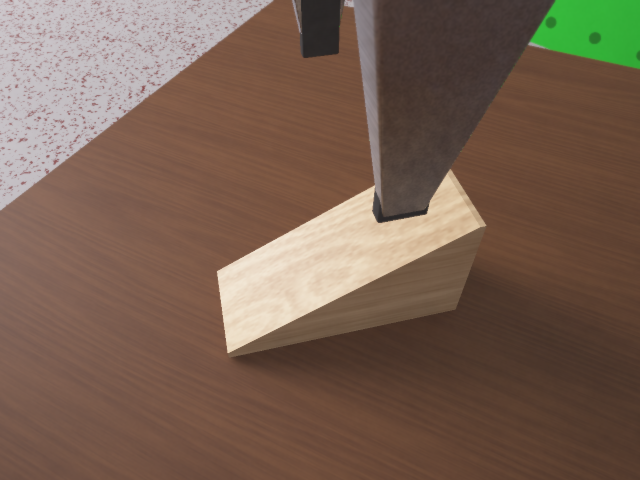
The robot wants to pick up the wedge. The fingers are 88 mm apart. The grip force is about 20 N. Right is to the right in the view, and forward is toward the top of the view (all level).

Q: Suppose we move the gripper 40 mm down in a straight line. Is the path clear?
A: No.
